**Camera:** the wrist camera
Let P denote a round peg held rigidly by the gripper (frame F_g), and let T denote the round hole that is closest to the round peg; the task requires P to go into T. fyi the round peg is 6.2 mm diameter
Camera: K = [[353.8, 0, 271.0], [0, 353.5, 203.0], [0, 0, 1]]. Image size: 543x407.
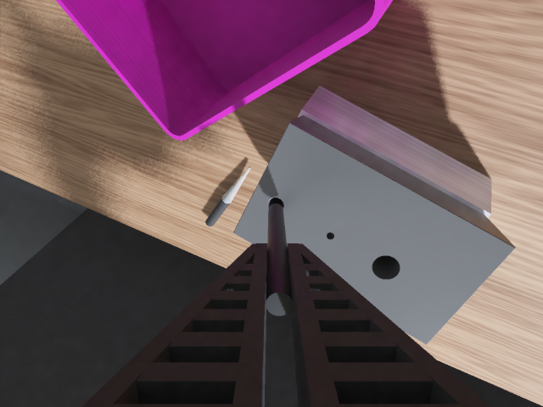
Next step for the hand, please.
Swing the round peg's tail end 13 degrees left, pivoting on its tip. Shift the round peg 0.7 mm left and 1.3 mm up in the image. Then guide it straight in.
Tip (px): (275, 210)
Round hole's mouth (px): (275, 205)
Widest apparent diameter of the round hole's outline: 15 px
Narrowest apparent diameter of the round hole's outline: 14 px
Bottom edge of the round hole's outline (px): (275, 212)
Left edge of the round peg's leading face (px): (268, 210)
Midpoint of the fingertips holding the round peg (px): (277, 251)
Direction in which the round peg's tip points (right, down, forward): [0.00, -0.29, 0.96]
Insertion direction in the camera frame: [0.23, -0.31, 0.92]
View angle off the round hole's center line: 22 degrees
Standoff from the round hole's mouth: 3.1 mm
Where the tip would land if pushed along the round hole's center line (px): (277, 208)
